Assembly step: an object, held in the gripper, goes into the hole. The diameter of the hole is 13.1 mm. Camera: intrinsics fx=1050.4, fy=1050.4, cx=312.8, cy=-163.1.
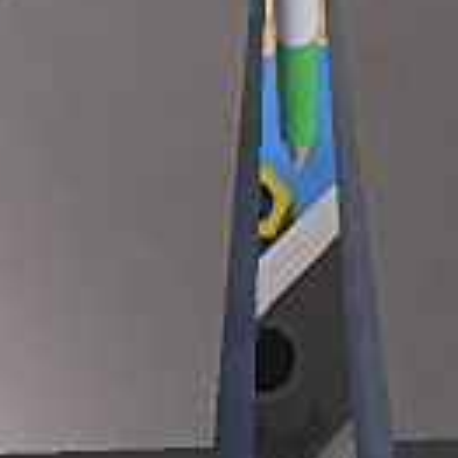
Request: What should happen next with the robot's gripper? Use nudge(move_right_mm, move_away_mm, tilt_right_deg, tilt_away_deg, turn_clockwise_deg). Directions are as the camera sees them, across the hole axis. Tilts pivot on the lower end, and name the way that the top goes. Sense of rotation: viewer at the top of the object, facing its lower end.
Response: nudge(-15.2, -28.5, -3, 1, 0)
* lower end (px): [297, 168]
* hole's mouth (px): [265, 359]
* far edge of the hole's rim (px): [259, 327]
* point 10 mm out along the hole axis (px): [260, 344]
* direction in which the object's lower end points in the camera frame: [0.00, 0.66, 0.75]
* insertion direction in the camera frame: [0.05, 0.67, 0.74]
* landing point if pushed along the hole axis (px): [304, 214]
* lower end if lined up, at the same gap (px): [253, 321]
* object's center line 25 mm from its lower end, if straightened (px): [289, 113]
